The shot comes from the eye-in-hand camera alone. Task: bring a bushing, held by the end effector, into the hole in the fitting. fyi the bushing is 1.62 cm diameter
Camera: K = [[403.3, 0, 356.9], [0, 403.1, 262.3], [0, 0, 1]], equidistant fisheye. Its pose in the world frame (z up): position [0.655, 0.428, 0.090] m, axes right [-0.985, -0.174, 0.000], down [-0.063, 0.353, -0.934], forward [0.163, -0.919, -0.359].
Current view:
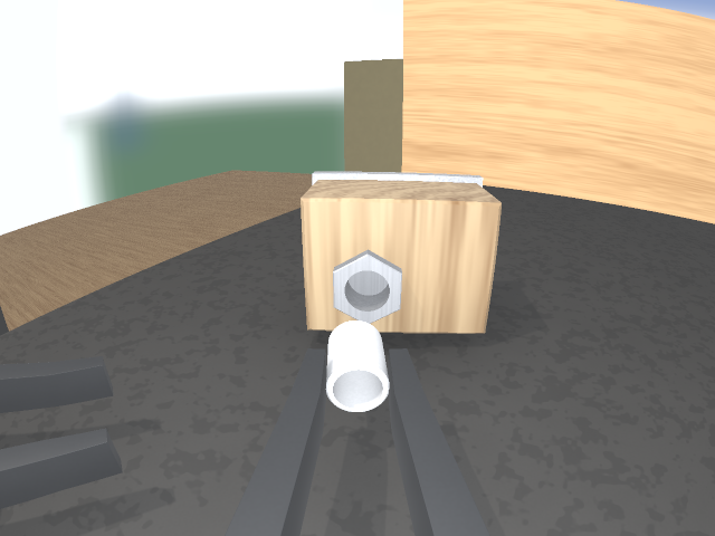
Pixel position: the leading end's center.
(355, 344)
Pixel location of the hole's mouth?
(367, 291)
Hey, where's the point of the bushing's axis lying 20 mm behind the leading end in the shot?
(357, 384)
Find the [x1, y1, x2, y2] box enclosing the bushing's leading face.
[328, 320, 381, 365]
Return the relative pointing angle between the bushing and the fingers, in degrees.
3°
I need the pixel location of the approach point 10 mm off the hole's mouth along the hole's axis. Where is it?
(366, 303)
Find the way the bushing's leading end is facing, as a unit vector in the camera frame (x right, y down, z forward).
[-0.04, -0.35, 0.94]
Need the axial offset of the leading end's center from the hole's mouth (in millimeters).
30.6 mm
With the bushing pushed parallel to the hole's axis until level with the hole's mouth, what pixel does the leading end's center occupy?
(360, 299)
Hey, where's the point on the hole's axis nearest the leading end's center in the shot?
(363, 335)
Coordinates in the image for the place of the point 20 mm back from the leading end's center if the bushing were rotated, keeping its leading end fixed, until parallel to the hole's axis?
(350, 385)
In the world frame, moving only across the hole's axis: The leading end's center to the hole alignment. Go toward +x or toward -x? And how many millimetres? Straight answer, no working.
-x, 2.4 mm
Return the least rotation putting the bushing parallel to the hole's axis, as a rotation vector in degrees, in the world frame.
[-1, 0, -6]
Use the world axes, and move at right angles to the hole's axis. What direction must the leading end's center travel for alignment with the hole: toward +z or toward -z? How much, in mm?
+z, 3.2 mm
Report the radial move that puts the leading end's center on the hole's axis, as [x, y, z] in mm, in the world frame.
[-2.4, -0.3, 3.2]
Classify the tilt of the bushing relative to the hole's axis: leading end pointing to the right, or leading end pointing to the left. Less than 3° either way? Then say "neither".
Left
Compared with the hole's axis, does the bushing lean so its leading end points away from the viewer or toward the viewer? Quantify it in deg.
Away, 1°
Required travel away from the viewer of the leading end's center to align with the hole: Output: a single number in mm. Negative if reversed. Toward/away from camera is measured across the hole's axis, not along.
-3.4
